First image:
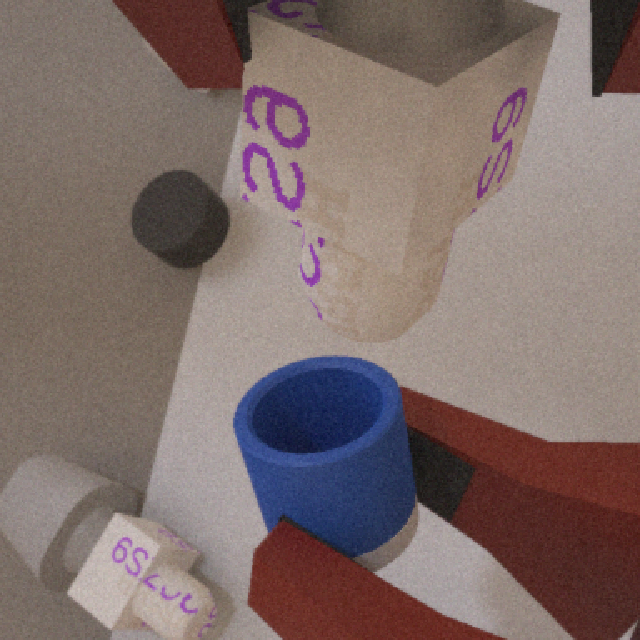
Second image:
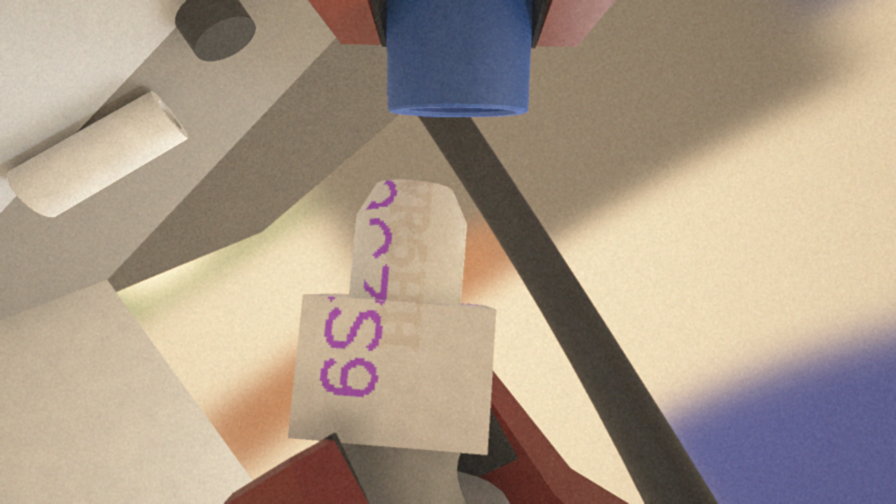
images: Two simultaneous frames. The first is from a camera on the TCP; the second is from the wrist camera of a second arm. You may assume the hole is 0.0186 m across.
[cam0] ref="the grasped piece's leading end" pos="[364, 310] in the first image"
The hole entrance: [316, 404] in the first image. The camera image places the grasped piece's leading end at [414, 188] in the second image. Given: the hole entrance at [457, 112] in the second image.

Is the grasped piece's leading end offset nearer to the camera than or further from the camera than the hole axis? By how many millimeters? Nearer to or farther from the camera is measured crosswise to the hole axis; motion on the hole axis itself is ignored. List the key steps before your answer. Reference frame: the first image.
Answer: The first image: leading end at [364, 310], hole at [316, 404]
The second image: leading end at [414, 188], hole at [457, 112]
Let g be the gap along the axis, d the offset away from the first image's camera, and s the offset to the right in the first image
s ≈ 8.9 mm
In the first image it looks 10.5 mm out along the axis: 0.79 g + 0.62 d - 0.03 s = 10.5
In the second image it looks -6.9 mm across the axis (right is positive): -0.76 d - 0.65 s = -6.9
Solving: g = 12.5 mm, d = 1.5 mm
So: Further, 1.5 mm

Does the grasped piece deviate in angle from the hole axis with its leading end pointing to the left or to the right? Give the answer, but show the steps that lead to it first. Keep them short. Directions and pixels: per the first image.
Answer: Leading end at [364, 310]
30 mm back along its center line: [401, 88]
If it were straight, that would be at [324, 77]
The difference has a component of 71.5 px to the right
At about 9.36 px/mm, that's 71.5 / 9.36 = 7.6 mm
Its back end leans asin(7.6 / 30) = 15° that way, so its leading end points to the left
So: Left

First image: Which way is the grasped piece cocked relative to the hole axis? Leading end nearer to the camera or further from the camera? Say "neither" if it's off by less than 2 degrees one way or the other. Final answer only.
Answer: Further
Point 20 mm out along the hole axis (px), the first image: [287, 280]
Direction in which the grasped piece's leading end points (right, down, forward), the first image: [-0.14, 0.70, 0.70]
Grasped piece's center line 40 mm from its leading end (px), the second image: [393, 440]
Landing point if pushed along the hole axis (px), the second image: [414, 109]
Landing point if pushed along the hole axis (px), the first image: [377, 385]

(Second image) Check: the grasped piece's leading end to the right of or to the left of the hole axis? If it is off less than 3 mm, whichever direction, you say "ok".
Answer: Left
